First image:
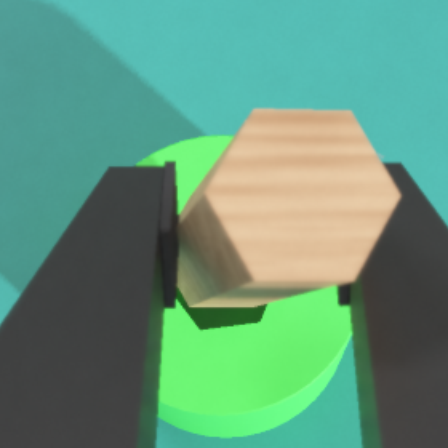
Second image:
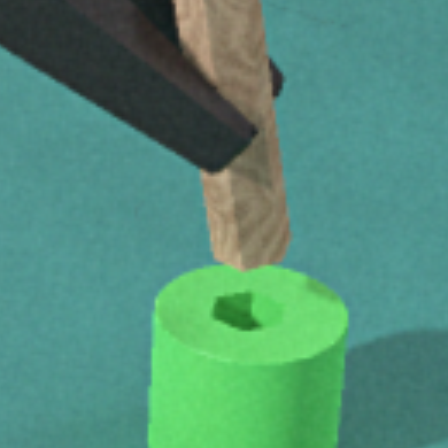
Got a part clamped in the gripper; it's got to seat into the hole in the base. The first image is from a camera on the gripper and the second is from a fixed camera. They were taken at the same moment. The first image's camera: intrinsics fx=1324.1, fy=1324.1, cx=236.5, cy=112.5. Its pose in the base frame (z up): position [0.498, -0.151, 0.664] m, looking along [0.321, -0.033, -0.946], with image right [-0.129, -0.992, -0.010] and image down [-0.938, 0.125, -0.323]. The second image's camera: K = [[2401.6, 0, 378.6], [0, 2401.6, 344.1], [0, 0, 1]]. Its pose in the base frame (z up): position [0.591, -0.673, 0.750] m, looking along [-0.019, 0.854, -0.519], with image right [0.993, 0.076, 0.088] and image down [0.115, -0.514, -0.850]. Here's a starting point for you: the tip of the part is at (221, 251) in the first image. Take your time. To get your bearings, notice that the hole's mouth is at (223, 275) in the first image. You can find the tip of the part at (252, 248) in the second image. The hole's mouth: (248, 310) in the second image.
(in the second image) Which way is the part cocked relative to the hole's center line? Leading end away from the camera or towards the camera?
Away

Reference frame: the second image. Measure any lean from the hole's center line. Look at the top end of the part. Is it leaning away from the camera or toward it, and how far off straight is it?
Toward the camera, 5 degrees

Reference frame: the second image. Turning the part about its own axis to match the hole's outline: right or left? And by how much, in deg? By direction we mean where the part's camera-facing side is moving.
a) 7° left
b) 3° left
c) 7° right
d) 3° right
c

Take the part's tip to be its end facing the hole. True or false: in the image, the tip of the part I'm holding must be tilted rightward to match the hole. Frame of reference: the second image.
False

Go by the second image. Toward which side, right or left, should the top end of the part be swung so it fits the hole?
right

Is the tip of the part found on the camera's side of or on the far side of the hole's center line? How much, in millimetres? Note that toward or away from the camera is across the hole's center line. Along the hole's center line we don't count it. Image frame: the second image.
0.0 mm
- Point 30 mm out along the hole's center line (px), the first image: (219, 233)
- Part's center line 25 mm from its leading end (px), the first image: (240, 238)
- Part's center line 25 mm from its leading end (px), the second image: (240, 164)
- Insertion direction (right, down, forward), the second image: [-0.09, 0.85, 0.52]
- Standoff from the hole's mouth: 18.1 mm
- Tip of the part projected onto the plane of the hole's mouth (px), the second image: (248, 310)
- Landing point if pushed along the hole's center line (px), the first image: (223, 275)

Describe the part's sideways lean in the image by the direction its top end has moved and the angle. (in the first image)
Right, 7°
